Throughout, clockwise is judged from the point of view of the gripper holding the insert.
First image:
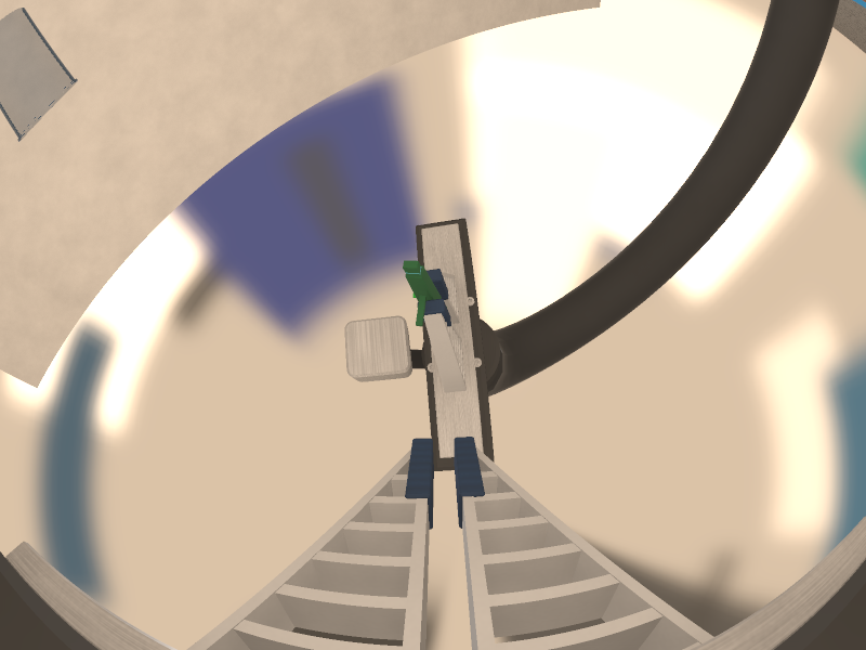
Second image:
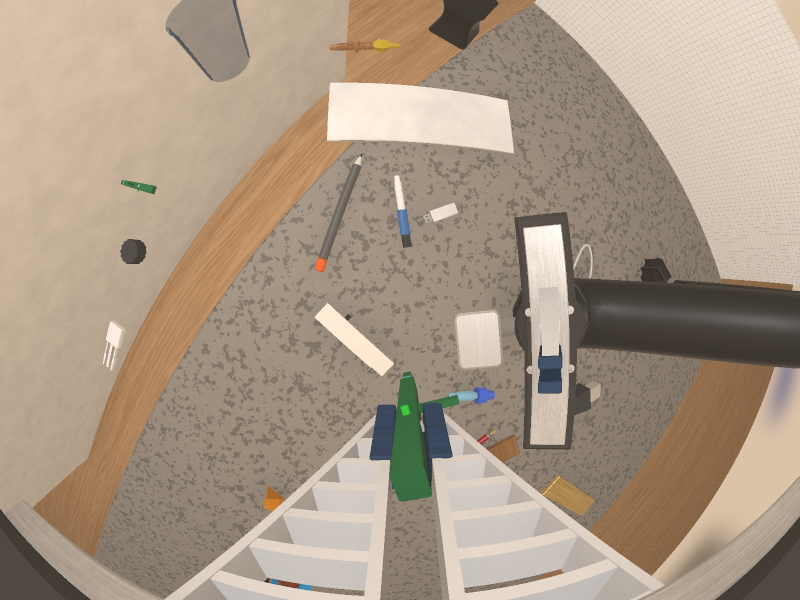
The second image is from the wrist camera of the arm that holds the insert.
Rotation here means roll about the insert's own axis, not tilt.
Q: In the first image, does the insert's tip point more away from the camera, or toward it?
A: Toward

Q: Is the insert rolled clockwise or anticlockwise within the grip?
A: Anticlockwise
